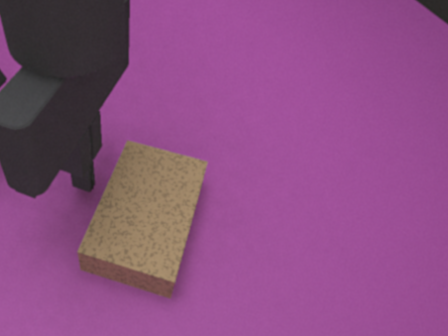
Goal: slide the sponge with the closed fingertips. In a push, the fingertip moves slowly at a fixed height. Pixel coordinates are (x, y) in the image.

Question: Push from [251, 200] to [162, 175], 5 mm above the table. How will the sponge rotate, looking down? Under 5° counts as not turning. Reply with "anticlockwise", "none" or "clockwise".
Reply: anticlockwise
